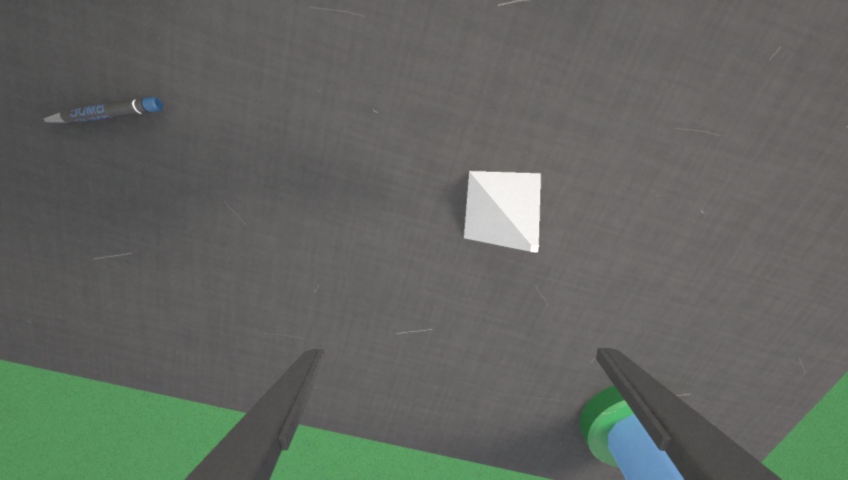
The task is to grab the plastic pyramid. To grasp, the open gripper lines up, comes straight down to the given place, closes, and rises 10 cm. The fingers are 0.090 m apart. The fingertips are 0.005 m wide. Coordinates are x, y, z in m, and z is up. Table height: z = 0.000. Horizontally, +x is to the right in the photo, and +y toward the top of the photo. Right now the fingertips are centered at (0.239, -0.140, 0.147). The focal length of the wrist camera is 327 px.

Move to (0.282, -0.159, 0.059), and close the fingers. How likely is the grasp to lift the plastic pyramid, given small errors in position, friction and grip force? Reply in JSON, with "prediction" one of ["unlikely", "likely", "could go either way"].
{"prediction": "unlikely"}
